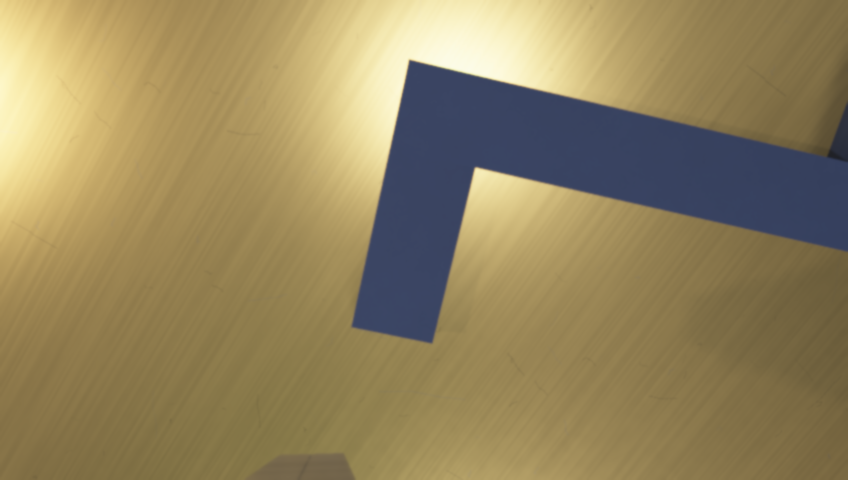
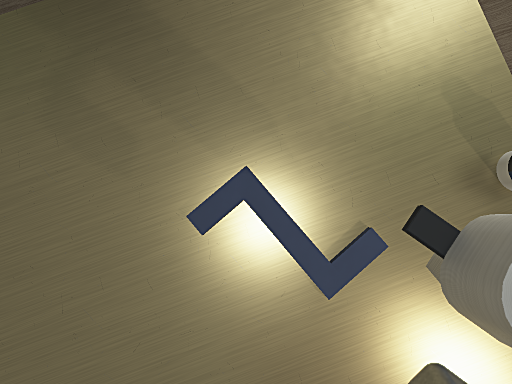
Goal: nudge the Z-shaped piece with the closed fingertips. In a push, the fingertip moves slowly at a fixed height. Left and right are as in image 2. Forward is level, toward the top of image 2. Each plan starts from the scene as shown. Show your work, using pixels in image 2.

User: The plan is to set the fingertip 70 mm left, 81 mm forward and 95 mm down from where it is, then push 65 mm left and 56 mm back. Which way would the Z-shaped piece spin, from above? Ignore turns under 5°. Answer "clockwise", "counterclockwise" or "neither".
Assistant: Center of mass: [286, 231]
Path: [313, 173] to [252, 225]
Looking along the push, its line passes 28 mm right of the center of mass.
Pushing on the right turns it counterclockwise.
Answer: counterclockwise

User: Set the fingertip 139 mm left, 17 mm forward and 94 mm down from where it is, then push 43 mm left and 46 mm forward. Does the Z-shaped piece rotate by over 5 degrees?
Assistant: Center of mass: [286, 231]
Path: [248, 233] to [207, 189]
Looking along the push, its line passes 31 mm left of the center of mass.
Pushing on the left turns it clockwise.
Answer: Yes.

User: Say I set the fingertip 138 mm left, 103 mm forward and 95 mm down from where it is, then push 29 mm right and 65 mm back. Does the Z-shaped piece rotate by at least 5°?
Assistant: Center of mass: [286, 231]
Path: [249, 152] to [277, 213]
Looking along the push, its line passes 1 mm right of the center of mass.
The fingertip meets that side 74° from head-on, so it slides along it, and the force ends up right of the center of mass.
That turns it counterclockwise.
Answer: Yes

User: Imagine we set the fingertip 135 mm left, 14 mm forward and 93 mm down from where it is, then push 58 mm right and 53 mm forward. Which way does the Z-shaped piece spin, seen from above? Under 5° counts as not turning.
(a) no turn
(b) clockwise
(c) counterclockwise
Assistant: Center of mass: [286, 231]
Path: [252, 236] to [308, 186]
Looking along the push, its line passes 19 mm left of the center of mass.
Pushing on the left turns it clockwise.
Answer: b

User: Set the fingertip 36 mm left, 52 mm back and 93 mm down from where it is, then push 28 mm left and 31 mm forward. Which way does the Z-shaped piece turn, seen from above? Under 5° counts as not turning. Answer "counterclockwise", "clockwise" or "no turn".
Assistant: Center of mass: [286, 231]
Path: [349, 302] to [321, 271]
Looking along the push, its line passes 1 mm left of the center of mass.
That leaves almost no lever to turn it.
Answer: no turn

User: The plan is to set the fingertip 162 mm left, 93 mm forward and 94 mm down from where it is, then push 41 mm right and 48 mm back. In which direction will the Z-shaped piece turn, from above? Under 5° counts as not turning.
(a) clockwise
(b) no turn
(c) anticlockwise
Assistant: Center of mass: [286, 231]
Path: [227, 161] to [265, 206]
The line of the push goes through the center of mass.
That leaves almost no lever to turn it.
Answer: b

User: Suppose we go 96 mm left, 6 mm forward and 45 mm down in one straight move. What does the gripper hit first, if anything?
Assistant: Path of the gripper's tip: [436, 263] to [295, 249]
Height above the table: 99 mm to 54 mm
Nothing is in the way.
Answer: Nothing

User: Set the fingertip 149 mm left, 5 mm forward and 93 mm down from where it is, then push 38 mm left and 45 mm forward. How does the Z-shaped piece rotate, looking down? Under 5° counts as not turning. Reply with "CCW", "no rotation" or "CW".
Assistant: Center of mass: [286, 231]
Path: [239, 245] to [202, 202]
Looking along the push, its line passes 47 mm left of the center of mass.
Pushing on the left turns it clockwise.
Answer: CW
